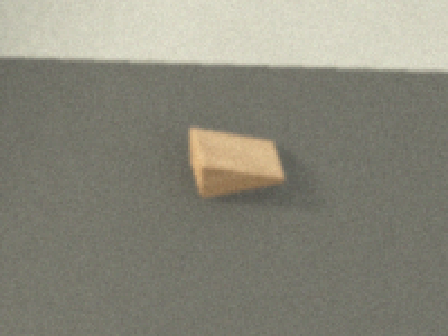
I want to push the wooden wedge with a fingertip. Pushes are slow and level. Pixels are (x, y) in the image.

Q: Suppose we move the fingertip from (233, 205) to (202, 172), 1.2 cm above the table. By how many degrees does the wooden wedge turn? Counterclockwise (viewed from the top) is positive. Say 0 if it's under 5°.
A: -34
